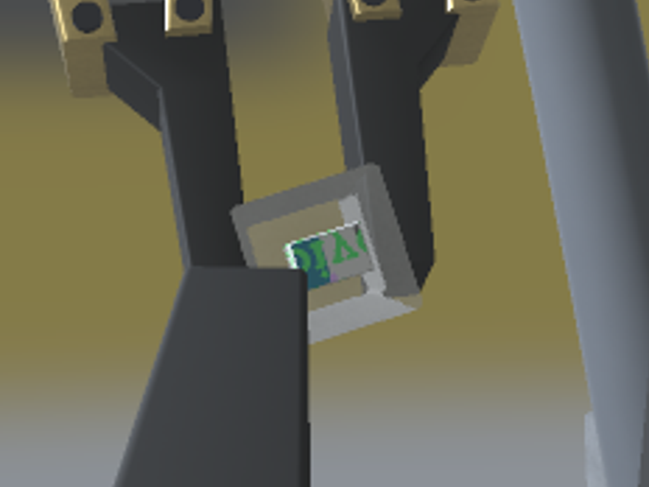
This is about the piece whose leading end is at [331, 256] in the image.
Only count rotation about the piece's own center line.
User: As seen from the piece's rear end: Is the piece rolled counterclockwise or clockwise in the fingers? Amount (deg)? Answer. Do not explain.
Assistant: Clockwise, 12°
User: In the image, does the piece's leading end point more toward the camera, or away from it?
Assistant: Toward
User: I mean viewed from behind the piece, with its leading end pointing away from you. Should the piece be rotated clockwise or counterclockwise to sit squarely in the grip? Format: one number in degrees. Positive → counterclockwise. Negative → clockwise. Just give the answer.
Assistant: 12
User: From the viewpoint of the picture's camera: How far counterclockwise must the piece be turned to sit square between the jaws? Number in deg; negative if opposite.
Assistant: -12
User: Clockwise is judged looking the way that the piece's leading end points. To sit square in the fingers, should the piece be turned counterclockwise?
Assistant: Yes
